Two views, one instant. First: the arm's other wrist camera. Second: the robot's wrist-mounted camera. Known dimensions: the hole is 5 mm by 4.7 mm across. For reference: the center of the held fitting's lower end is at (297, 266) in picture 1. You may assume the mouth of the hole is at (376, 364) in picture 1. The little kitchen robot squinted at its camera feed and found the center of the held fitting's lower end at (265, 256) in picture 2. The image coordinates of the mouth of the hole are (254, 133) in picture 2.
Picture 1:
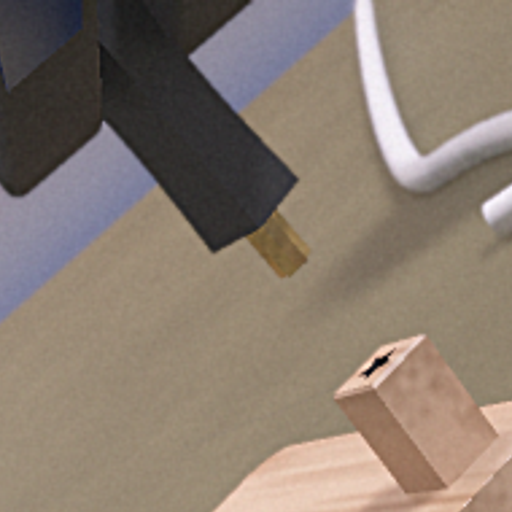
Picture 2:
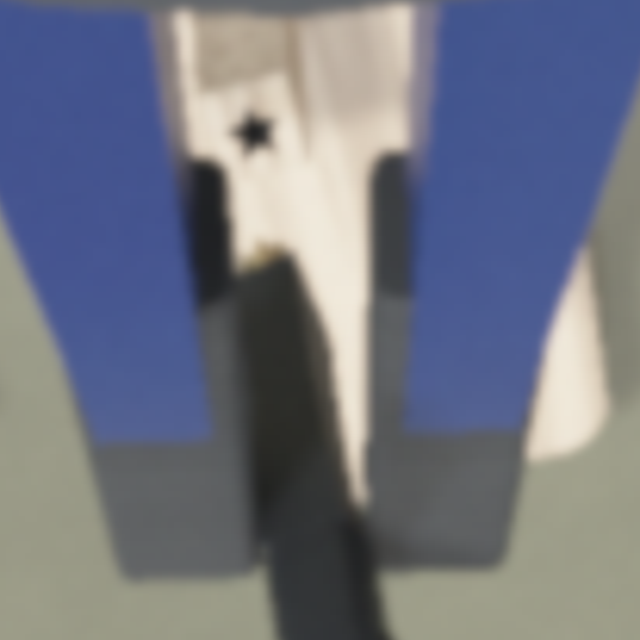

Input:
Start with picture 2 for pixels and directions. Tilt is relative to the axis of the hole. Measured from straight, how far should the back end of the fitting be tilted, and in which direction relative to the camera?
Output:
1.7°, away from the camera

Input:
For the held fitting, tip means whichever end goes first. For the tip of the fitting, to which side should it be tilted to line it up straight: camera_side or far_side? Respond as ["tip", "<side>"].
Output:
["tip", "camera_side"]

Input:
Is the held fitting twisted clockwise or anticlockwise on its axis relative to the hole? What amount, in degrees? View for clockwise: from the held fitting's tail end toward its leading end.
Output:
Unclear from this view: probably between 12.0° clockwise and 21.0° anticlockwise. A closer look or another angle would help.

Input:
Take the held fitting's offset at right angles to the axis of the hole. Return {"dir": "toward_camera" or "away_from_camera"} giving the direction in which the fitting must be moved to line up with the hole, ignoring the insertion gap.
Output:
{"dir": "toward_camera"}

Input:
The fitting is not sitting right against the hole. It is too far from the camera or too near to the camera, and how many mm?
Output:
Too far from the camera, by 1 mm.

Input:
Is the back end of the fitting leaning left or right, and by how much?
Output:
Right, 4.3°
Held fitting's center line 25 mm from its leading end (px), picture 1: (122, 62)
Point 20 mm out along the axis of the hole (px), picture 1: (254, 200)
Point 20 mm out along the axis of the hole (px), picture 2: (267, 313)
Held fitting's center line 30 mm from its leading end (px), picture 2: (315, 533)
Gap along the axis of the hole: 12 mm
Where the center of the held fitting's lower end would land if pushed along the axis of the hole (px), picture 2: (257, 147)
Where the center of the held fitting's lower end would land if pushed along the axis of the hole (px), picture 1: (371, 365)

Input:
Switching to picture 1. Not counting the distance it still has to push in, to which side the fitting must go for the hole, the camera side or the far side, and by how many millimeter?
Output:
To the camera side, 1 mm.

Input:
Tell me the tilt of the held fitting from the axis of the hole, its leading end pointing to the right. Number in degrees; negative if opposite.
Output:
3.7

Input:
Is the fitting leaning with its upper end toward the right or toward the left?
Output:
Its upper end is leaning toward the left.
